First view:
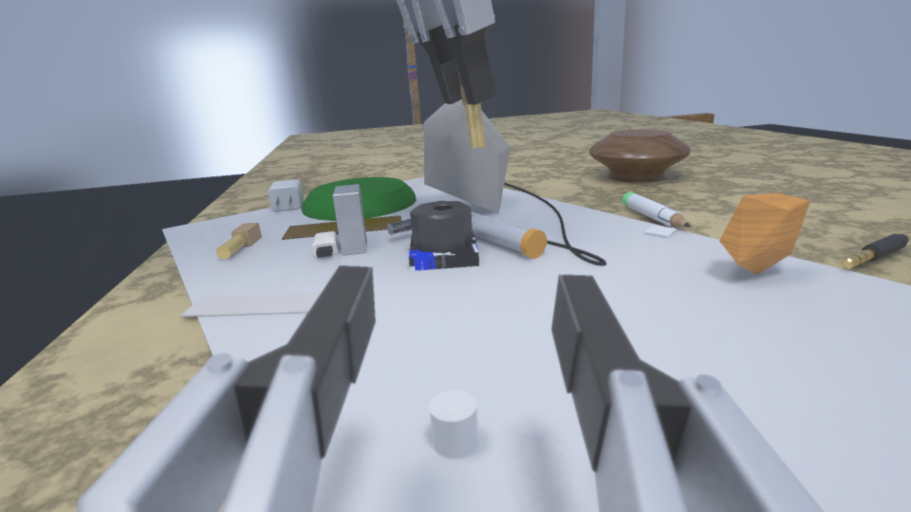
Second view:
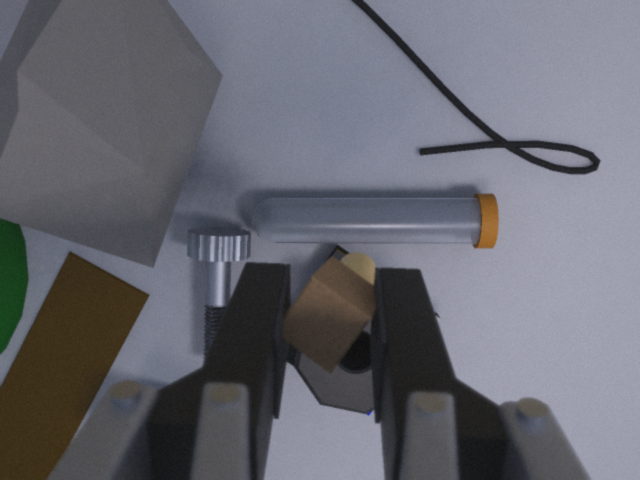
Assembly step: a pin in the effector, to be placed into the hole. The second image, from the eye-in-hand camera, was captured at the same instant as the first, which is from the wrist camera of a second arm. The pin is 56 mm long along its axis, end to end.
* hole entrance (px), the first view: [442, 207]
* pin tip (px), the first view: [478, 147]
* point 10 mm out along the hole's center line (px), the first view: [441, 193]
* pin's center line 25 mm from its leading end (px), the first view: [473, 112]
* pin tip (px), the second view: [356, 271]
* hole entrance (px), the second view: [356, 351]
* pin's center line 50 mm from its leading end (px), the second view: [326, 317]
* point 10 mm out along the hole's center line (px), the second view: [357, 361]
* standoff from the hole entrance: 37 mm
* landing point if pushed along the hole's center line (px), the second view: [353, 249]
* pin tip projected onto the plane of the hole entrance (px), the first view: [480, 196]
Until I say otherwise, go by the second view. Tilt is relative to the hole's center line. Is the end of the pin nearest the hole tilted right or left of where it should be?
right
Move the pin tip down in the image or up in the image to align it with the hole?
down
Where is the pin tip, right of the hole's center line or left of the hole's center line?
left
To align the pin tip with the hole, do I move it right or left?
right
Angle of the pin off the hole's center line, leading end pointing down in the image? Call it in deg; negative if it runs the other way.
1
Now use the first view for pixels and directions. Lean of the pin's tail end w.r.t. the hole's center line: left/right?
left
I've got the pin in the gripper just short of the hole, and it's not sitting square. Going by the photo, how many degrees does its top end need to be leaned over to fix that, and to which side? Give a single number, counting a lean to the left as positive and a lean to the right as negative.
-4°
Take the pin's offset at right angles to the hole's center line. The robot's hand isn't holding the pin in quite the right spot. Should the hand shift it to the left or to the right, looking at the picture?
It should shift it to the left.
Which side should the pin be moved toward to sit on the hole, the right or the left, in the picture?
left
